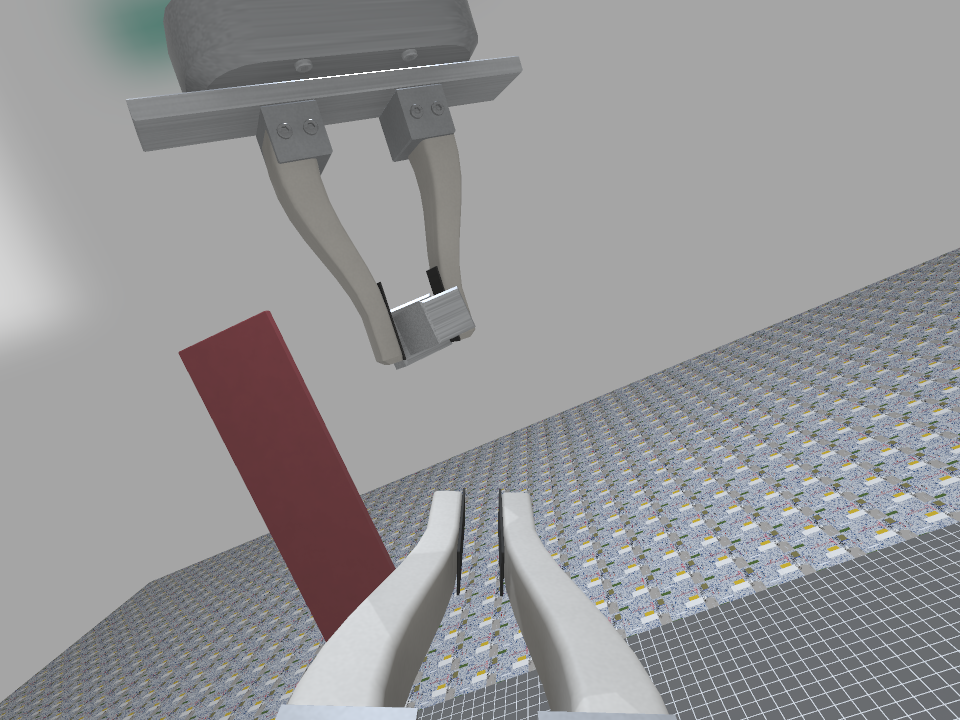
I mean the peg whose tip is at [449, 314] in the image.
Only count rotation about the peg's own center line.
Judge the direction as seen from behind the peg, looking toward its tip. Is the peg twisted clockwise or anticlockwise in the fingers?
clockwise

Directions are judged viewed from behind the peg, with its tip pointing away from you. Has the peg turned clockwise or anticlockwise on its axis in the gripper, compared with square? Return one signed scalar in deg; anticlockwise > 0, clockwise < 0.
-6

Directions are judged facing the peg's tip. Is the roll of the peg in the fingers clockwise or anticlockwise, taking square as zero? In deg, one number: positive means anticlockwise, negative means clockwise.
6

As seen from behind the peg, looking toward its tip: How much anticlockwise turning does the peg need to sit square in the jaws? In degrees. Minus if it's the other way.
6
